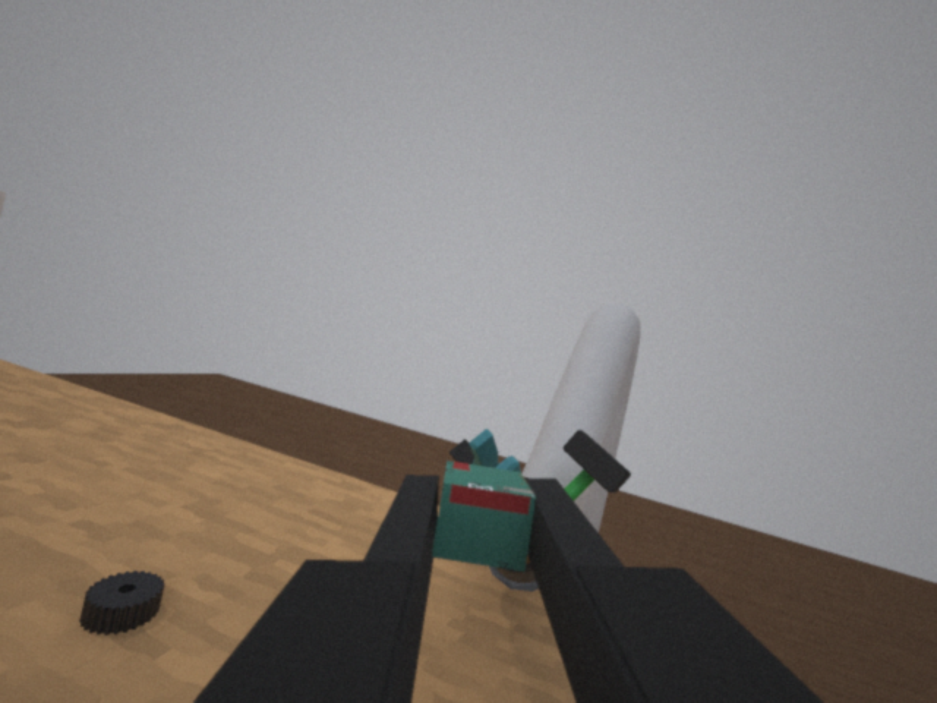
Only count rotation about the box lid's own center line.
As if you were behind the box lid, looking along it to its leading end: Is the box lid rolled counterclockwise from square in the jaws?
no
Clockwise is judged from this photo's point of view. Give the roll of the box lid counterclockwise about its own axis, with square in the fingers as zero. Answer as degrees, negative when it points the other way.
-7
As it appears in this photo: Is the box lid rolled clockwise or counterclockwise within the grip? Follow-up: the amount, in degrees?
7° clockwise
